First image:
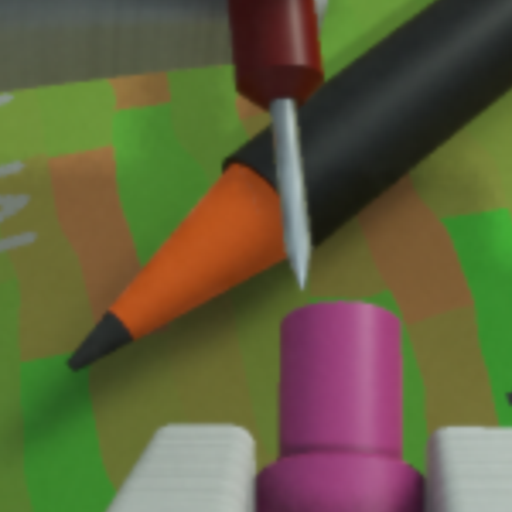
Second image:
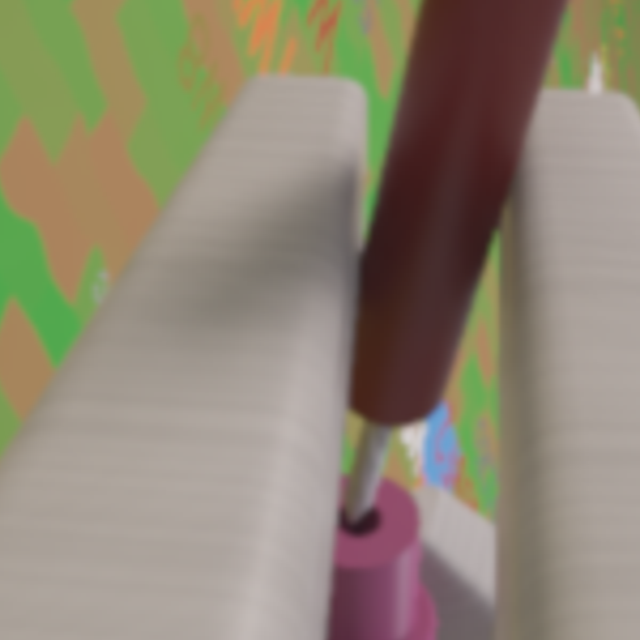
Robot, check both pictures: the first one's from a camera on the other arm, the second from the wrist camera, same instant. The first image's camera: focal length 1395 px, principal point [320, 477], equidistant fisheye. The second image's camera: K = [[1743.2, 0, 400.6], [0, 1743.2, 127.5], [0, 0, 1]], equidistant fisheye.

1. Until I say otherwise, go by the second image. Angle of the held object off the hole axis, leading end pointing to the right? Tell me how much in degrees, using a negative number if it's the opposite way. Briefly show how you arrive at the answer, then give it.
Leading end at [351, 521]
30 mm back along its center line: [433, 222]
If it were straight, that would be at [356, 158]
The difference has a component of 77.0 px to the right
At about 19.04 px/mm, that's 77.0 / 19.04 = 4.0 mm
Its tail end leans asin(4.0 / 30) = 8° that way, so its leading end points to the left
=> -8
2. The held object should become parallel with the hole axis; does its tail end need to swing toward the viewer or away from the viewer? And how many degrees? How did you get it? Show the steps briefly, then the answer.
If it were straight, the held object would be seen about 40° from end-on
It's seen about 32° from end-on
Its tail end leans 40 - 32 = 8° toward the viewer, so its leading end points away from the viewer
=> away, 8°
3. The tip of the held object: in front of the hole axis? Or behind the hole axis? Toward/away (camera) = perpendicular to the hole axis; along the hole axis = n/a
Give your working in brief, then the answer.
The second image: leading end at [351, 521], hole at [358, 518]
The first image: leading end at [302, 288], hole at [341, 326]
Let g be the gap along the axis, d the offset away from the second image's camera, and s the offset to the right in the second image
s ≈ -0.5 mm
In the second image it looks -0.2 mm out along the axis: 0.64 g + 0.77 d = -0.2
In the first image it looks 2.7 mm out along the axis: 0.92 g - 0.08 d + 0.39 s = 2.7
Solving: g = 2.9 mm, d = -2.7 mm
=> in front
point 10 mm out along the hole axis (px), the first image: [341, 200]
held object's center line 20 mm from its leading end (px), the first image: [274, 34]
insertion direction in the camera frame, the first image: [-0.01, 0.95, -0.30]
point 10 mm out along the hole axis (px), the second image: [360, 417]
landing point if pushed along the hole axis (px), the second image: [350, 549]
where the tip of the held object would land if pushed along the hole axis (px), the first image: [302, 325]
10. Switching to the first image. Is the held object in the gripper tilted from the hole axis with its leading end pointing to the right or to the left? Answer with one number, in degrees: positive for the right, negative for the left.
7
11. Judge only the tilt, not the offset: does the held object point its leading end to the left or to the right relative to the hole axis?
right
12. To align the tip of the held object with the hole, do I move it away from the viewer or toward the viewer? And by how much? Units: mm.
0.0 mm
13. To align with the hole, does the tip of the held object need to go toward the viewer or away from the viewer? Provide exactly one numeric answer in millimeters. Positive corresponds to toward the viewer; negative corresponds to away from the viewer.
0.0
